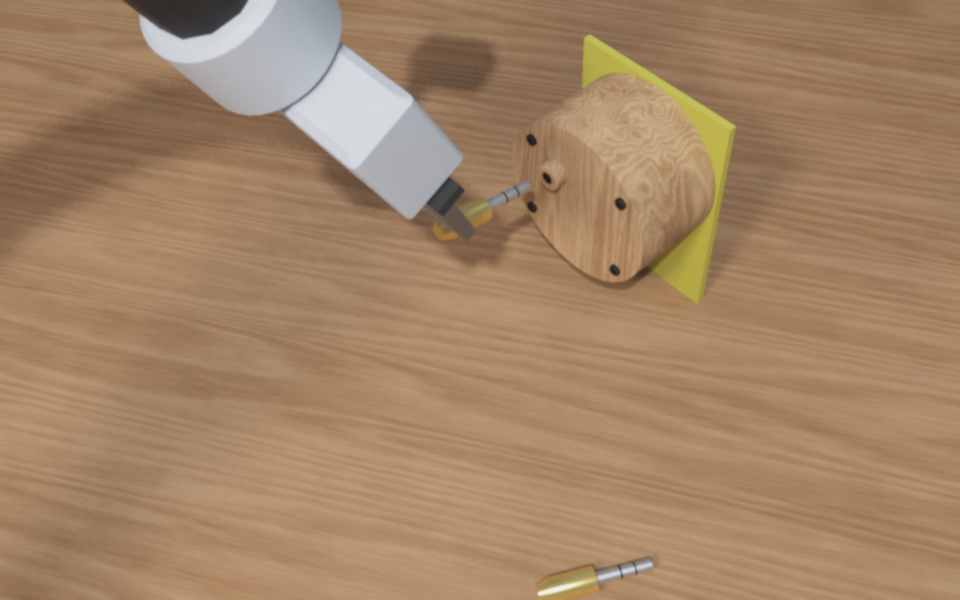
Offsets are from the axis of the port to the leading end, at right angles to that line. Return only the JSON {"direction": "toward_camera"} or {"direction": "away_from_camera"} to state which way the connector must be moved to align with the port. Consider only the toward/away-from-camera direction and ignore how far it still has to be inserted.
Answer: {"direction": "toward_camera"}
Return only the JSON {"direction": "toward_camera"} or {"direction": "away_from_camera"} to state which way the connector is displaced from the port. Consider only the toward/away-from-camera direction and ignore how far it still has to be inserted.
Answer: {"direction": "away_from_camera"}
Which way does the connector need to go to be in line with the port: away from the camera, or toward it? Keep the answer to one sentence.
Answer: It needs to go toward the camera.
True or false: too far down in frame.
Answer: False
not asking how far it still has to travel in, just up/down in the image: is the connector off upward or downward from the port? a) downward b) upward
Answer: b
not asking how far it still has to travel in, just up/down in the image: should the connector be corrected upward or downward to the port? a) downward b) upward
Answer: a
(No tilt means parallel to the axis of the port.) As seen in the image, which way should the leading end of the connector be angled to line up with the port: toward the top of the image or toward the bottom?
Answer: top
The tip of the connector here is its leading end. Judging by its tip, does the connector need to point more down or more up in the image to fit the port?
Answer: up
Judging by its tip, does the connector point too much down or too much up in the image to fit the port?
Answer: down
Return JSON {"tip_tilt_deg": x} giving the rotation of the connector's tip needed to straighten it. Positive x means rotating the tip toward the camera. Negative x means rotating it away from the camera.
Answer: {"tip_tilt_deg": 3}
